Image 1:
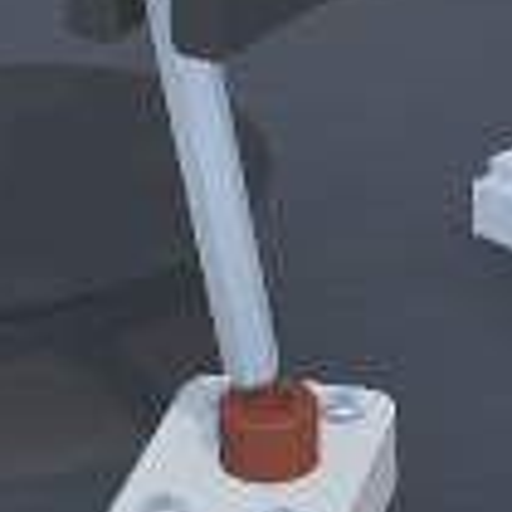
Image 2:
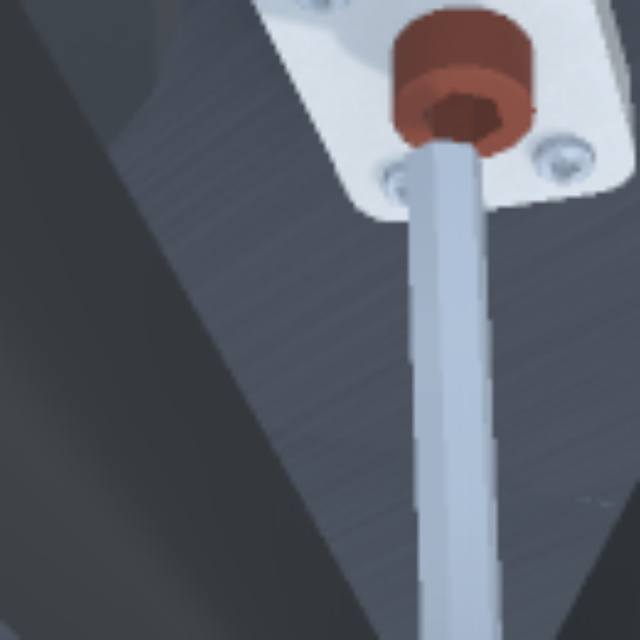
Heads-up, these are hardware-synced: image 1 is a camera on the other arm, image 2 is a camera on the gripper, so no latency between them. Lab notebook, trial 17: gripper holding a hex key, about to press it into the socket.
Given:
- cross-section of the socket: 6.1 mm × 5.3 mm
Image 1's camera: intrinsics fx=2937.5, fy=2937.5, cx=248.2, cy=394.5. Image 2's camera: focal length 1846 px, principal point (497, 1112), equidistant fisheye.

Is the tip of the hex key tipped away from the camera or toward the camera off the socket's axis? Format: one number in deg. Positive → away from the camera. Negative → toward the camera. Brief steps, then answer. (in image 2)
Tip at (443, 153)
30 mm back along its center line: (458, 547)
If it were straight, that would be at (445, 500)
The difference has a component of 62.9 px away from the camera
At about 7.48 px/mm, that's 62.9 / 7.48 = 8.4 mm
Its rear end leans asin(8.4 / 30) = 16° that way, so its tip points toward the camera
So: -16

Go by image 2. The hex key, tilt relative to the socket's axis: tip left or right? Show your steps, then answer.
Tip at (443, 153)
30 mm back along its center line: (458, 547)
If it were straight, that would be at (445, 500)
The difference has a component of 12.6 px right
At about 15.16 px/mm, that's 12.6 / 15.16 = 0.8 mm
Its rear end leans asin(0.8 / 30) = 2° that way, so its tip points left
So: left

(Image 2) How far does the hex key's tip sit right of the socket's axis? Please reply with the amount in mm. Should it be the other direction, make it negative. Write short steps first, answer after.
Tip at (443, 153), socket at (463, 118)
Gap along the axis ≈ 3.2 mm
Pushed straight in, it lands at (443, 121)
Its miss has a component of 19.3 px left
Scale that way ≈ 13.86 px/mm
Offset = 19.3 / 13.86 = 1.4 mm
So: -1.4

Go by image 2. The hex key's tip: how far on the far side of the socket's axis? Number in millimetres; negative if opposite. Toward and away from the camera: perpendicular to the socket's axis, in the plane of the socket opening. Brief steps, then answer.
Image 2: tip at (443, 153), socket at (463, 118)
Image 1: tip at (252, 371), socket at (267, 400)
Let g be the gap along the axis, d the offset away from image 2's camera, and s the offset to the right in image 2
s ≈ -1.4 mm
In image 2 it looks 2.6 mm out along the axis: 0.73 g + 0.68 d = 2.6
In image 1 it looks 3.0 mm out along the axis: 0.87 g - 0.43 d - 0.25 s = 3.0
Solving: g = 3.2 mm, d = 0.4 mm
So: +0.4
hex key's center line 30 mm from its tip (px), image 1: (206, 146)
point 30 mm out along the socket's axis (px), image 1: (257, 131)
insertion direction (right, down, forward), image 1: [0.03, 0.87, 0.49]
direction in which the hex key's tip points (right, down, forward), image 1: [0.15, 0.70, 0.70]
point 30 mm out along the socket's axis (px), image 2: (466, 455)
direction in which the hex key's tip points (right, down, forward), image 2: [-0.04, -1.00, -0.08]
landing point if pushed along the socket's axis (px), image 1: (254, 399)

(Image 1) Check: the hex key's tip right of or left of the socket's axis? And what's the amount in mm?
left, 1.4 mm

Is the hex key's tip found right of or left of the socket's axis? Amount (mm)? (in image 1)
left, 1.4 mm

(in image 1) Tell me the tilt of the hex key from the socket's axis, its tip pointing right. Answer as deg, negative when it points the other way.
+7

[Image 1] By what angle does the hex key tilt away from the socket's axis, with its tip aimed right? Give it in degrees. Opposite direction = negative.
+7
